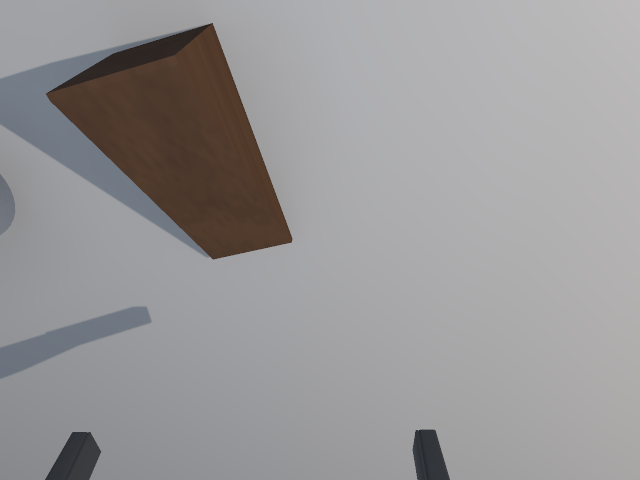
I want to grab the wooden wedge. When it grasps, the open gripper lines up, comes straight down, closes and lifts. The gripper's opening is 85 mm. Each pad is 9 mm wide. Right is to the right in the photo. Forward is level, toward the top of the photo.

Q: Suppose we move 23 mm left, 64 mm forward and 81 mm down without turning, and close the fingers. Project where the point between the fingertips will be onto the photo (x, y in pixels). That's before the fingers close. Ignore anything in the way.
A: (201, 102)

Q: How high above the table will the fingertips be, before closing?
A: 9 mm

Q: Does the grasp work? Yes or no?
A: Yes

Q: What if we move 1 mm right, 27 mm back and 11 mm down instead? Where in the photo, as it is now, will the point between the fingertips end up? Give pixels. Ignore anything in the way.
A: (266, 457)

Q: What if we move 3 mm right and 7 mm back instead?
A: (264, 455)

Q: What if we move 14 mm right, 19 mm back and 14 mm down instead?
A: (309, 434)

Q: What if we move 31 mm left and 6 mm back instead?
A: (143, 452)

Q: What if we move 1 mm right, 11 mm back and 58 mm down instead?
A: (279, 316)
